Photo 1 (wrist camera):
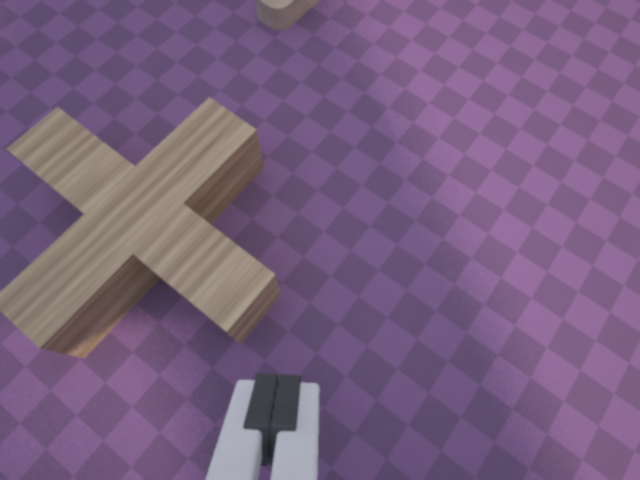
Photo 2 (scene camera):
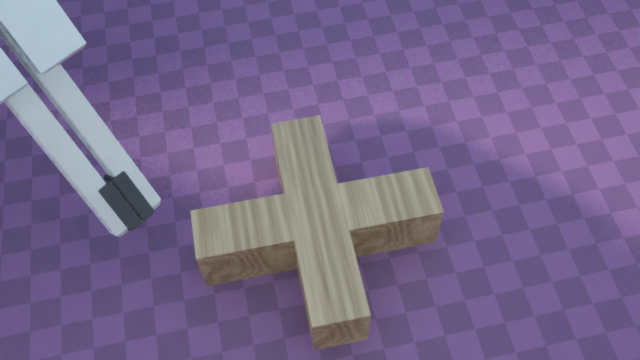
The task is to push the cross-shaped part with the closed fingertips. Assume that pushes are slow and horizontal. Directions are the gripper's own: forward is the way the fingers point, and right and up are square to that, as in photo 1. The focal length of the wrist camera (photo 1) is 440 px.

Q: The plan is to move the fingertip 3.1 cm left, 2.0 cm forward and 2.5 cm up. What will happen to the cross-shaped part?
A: It slides along with almost no turn.
